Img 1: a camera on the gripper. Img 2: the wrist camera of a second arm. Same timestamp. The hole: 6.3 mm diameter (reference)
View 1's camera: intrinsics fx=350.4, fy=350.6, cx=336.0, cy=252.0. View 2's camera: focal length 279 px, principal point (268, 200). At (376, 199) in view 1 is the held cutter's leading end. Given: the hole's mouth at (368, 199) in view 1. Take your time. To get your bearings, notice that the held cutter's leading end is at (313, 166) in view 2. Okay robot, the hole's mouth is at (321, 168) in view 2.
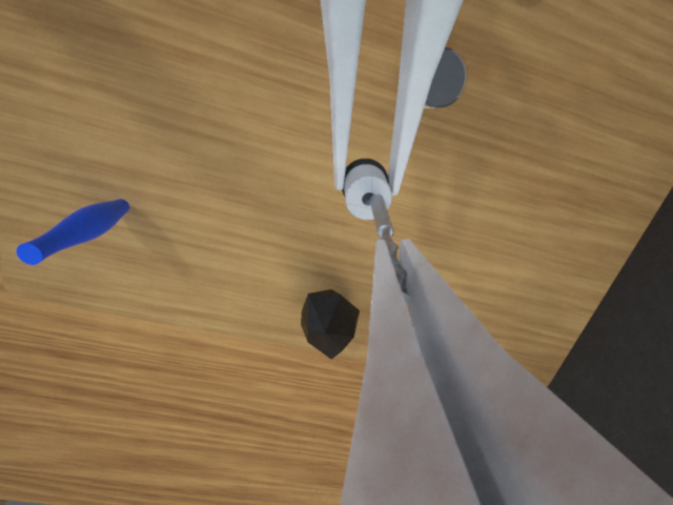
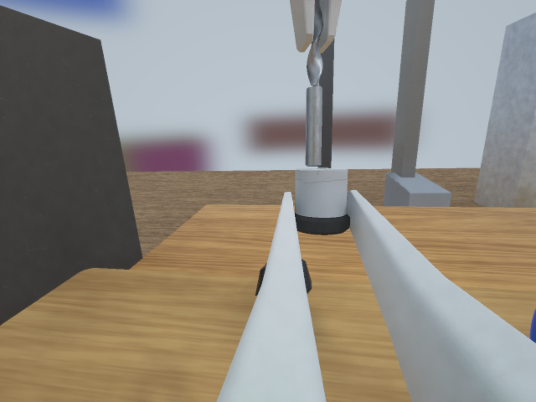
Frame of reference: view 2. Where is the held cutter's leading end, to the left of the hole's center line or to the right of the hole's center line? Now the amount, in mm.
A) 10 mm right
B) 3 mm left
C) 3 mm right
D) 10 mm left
B
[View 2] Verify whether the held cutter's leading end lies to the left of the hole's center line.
yes
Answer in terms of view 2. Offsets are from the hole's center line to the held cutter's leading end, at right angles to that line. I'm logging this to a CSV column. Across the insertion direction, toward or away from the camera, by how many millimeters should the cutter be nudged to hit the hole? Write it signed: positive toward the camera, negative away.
-1
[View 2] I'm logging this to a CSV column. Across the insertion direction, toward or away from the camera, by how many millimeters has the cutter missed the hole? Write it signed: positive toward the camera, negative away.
1
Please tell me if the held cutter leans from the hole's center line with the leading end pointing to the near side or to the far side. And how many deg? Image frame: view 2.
near side, 1 deg
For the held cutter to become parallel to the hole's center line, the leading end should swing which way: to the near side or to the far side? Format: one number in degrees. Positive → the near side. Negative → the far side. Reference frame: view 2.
-1
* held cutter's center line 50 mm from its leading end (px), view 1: (394, 264)
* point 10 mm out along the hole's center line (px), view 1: (371, 208)
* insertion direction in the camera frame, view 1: [-0.02, -0.51, 0.86]
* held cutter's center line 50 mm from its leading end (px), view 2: (315, 29)
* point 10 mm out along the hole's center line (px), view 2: (321, 142)
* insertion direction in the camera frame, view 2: [0.00, 0.99, 0.14]
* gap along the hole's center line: 1 mm
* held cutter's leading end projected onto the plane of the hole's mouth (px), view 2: (313, 168)
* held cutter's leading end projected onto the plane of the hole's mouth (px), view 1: (376, 199)
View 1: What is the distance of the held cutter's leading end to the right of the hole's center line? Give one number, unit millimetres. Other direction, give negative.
3
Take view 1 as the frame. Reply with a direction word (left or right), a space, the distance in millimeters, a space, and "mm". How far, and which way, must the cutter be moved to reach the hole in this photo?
left 3 mm
